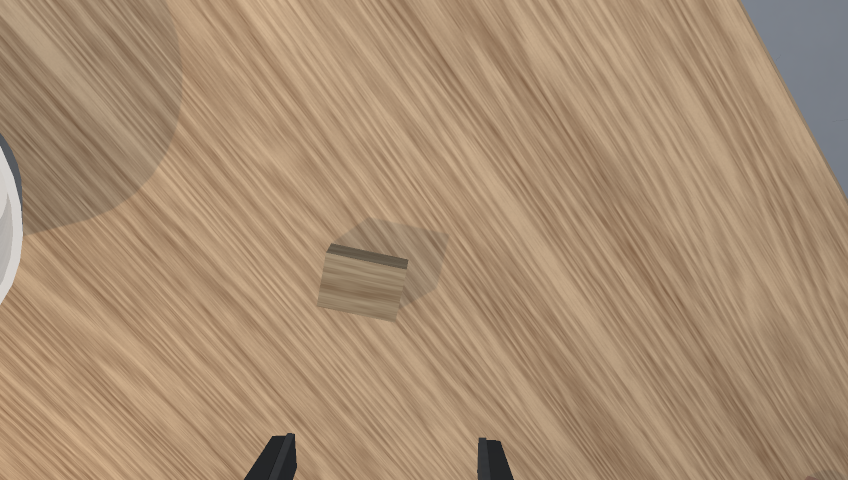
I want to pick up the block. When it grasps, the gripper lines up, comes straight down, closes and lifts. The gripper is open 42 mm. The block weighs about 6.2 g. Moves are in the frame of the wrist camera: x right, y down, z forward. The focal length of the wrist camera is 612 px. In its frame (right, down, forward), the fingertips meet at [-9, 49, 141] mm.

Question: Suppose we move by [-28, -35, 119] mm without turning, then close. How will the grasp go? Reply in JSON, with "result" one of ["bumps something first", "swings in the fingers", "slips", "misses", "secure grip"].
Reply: {"result": "bumps something first"}

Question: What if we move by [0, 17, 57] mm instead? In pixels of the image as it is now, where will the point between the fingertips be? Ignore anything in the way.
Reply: [397, 444]

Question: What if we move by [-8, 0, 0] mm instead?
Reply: [353, 452]
